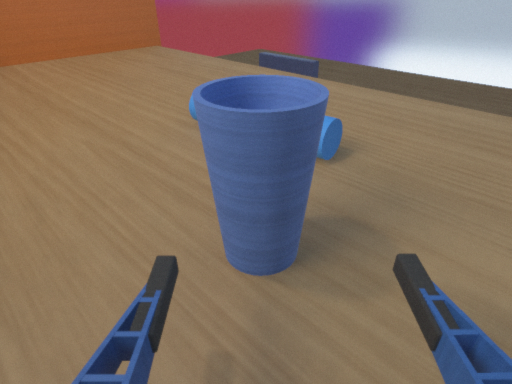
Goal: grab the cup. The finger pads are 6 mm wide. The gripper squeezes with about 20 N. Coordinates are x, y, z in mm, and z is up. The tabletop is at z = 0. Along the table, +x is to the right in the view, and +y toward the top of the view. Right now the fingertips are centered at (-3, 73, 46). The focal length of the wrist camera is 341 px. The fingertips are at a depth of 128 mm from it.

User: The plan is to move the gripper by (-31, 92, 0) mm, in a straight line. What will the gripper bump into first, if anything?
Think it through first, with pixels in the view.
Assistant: Path of the gripper's tip: (285, 262) to (222, 156)
Height above the table: 46 mm to 46 mm
After 72 mm, a finger hits the cup at (311, 177).
Answer: The cup

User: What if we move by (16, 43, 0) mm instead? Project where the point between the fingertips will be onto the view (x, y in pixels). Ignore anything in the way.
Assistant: (311, 199)

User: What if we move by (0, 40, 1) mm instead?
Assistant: (279, 201)

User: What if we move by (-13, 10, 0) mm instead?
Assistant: (252, 244)
